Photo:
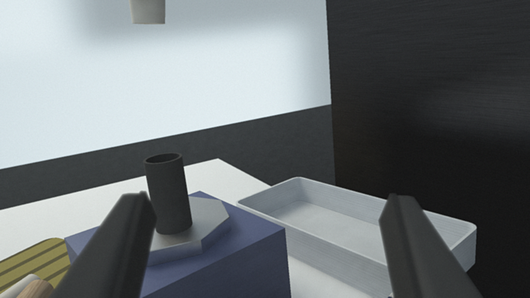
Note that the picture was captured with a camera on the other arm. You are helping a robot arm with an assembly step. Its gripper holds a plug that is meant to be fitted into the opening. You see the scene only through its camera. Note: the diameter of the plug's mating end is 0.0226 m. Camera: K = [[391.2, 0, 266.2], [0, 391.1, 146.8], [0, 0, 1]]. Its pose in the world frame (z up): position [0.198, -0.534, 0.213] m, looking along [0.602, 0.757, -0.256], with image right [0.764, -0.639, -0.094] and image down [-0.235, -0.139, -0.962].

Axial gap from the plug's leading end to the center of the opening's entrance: 87.8 mm
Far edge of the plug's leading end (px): (148, 24)
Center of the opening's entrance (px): (162, 157)

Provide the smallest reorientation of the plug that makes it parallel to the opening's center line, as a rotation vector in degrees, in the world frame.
[-4, -4, 0]

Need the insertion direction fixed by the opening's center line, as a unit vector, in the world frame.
[0.00, 0.00, -1.00]

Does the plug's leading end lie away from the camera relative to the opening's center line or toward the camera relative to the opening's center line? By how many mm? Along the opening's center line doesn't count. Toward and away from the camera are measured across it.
Can't tell exactly from this view: probably between 6.0 mm toward and 6.0 mm away. A closer look or another angle would help.
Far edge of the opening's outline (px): (162, 154)

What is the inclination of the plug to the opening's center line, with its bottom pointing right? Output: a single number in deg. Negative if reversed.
-6

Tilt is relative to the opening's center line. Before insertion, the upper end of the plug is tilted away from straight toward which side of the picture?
Right
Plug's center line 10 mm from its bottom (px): (147, 6)

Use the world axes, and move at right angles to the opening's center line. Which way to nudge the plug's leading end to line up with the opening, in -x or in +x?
-x
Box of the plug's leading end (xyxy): [132, 22, 165, 24]
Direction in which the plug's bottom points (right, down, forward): [-0.01, 0.97, 0.26]
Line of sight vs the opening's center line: 76°
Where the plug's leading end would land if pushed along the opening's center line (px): (170, 156)
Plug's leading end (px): (148, 23)

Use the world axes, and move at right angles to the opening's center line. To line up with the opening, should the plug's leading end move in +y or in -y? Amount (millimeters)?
+y, 0.6 mm
